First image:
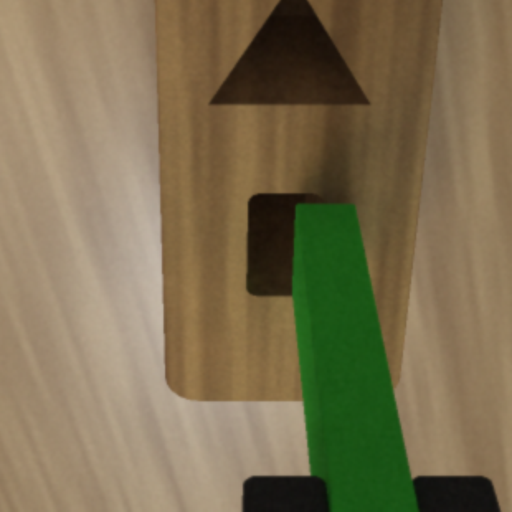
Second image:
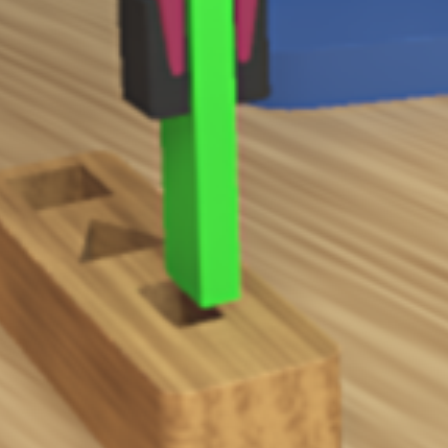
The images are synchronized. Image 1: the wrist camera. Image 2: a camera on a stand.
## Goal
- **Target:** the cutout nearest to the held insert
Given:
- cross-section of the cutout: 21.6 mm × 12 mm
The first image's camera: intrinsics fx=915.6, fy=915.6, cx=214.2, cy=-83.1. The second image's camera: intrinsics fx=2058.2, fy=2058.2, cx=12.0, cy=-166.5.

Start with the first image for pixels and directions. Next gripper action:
Move the held insert 6.2 mm left. Then slide it straight in.
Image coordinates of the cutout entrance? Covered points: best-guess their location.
(283,246)
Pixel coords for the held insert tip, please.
(323,250)
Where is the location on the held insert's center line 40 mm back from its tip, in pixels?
(359,492)
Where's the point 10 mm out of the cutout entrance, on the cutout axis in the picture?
(288,293)
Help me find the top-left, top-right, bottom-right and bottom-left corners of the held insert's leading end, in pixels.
(295,203), (355,203), (348,295), (291,295)
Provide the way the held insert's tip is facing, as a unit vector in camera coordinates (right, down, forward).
[0.00, -0.39, 0.92]
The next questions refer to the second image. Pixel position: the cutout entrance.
(179,302)
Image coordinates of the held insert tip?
(202,285)
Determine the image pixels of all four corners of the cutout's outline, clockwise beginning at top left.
(134,288), (183,276), (227,317), (176,329)
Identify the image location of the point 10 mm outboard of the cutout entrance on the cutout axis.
(178,260)
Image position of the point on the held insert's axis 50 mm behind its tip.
(195,70)
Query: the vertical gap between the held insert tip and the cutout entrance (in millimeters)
2.2 mm
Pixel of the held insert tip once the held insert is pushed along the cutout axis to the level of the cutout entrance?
(202,294)
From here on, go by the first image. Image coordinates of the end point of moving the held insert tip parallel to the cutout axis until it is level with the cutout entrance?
(321,240)
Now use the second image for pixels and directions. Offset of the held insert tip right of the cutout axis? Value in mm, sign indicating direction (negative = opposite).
5.0
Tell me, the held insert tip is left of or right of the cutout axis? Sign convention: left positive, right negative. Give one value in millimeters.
-5.0
